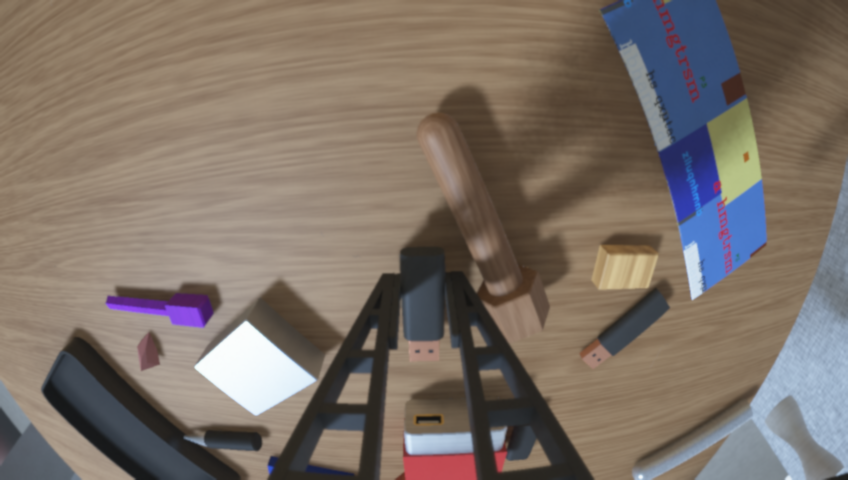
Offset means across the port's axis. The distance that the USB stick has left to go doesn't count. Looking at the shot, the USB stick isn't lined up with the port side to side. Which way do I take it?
Right

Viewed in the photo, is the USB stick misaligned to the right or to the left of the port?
Left
